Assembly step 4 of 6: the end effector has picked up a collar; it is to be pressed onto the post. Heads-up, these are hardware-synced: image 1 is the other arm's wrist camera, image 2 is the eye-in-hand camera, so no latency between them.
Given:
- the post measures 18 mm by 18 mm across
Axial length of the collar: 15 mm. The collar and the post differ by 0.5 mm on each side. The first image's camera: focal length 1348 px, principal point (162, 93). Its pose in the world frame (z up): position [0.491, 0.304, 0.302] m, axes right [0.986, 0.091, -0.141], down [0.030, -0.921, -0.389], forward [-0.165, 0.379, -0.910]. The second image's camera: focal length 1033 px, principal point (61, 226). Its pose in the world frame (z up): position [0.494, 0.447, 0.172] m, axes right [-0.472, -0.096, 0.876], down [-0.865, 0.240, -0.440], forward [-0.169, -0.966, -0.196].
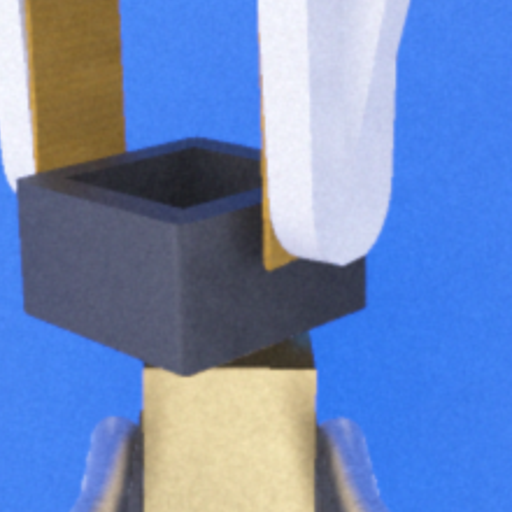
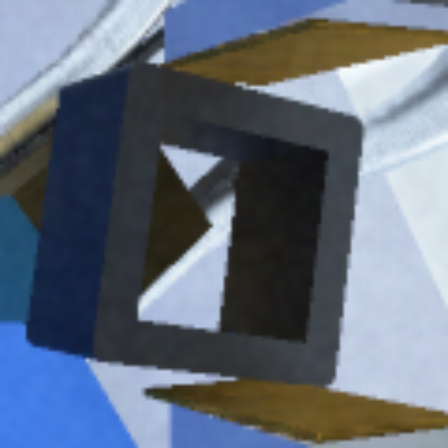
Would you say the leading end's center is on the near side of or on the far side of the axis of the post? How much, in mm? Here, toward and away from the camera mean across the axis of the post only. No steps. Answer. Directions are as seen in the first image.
near side, 0.8 mm
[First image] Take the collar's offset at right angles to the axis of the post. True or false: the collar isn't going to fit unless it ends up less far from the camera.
False
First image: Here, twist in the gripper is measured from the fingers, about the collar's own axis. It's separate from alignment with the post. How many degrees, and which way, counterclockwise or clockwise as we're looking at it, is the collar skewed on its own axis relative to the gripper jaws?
10 degrees clockwise
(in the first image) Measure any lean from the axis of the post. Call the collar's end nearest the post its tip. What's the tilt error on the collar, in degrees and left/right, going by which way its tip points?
2° right
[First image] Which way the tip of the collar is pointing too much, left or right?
It points too much to the right.
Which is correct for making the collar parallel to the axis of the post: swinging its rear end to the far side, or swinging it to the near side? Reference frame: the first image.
near side
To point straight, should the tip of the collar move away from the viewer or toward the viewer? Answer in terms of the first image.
away
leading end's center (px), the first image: (193, 310)
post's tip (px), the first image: (228, 334)
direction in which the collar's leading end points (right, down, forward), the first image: [0.04, 0.98, 0.19]
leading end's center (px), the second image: (155, 232)
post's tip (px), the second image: (117, 211)
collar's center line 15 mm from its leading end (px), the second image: (236, 231)
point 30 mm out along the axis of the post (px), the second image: (292, 183)
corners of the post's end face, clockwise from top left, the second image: (10, 194), (126, 98), (213, 226), (107, 327)
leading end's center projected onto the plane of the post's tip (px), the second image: (141, 234)
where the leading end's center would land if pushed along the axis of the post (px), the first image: (194, 336)
